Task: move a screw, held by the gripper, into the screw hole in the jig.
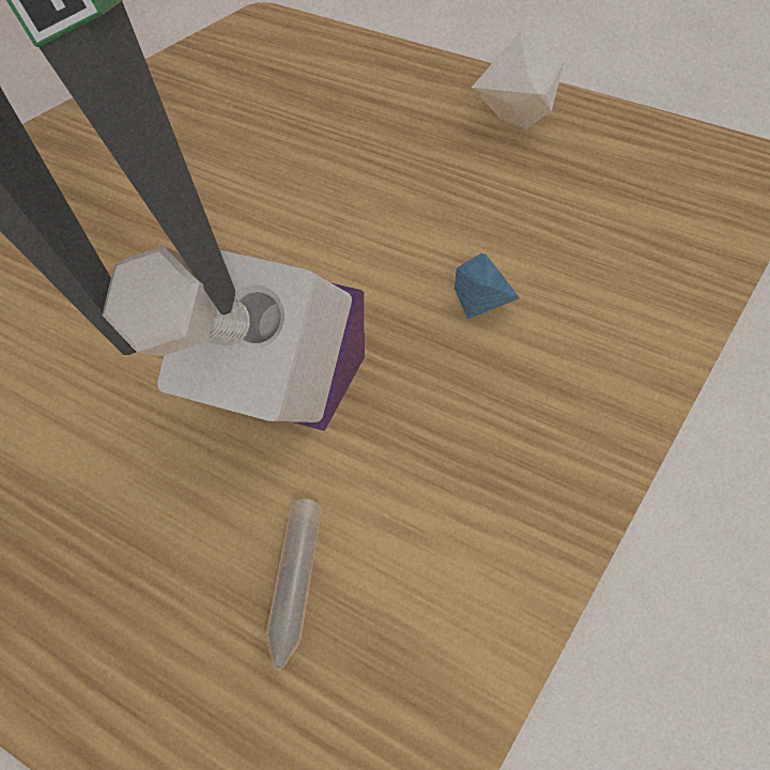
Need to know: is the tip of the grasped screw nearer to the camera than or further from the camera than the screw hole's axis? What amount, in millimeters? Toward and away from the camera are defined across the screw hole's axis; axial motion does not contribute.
Further, 8.0 mm
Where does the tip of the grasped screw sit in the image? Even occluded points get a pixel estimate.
(227, 322)
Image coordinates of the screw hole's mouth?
(253, 316)
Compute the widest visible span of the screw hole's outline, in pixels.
52 px
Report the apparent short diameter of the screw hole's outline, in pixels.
48 px
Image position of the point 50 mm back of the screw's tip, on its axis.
(153, 300)
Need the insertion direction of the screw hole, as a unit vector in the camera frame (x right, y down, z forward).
[0.22, 0.05, 0.97]
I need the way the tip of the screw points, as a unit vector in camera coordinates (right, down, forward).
[0.22, 0.05, 0.97]
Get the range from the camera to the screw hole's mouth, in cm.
28.9 cm
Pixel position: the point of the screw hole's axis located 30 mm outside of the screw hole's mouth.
(215, 304)
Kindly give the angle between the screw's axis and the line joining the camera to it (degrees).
23.7°
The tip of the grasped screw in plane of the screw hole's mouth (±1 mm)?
Yes
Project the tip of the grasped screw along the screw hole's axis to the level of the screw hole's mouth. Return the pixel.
(227, 322)
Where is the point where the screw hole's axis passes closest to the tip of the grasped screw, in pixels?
(253, 316)
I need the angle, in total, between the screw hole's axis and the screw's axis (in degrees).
0.0°
